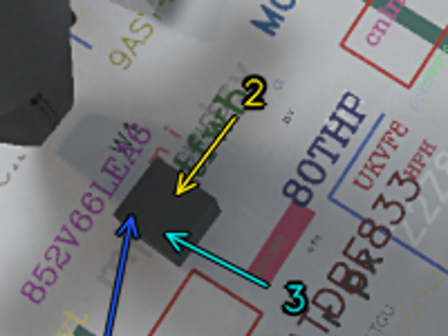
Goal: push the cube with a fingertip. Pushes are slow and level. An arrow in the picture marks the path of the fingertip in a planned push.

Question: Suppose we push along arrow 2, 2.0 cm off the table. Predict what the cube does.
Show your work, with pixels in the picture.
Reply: The push goes from (234, 117) to (178, 193).
In the picture, it goes mostly down.
The center of mass is at (168, 213). Projected to the push's height, it's at (165, 209).
The push's line passes through the center of mass.
Pushing down, through the center of mass, slides it with almost no turn.
Answer: It slides along with almost no turn.
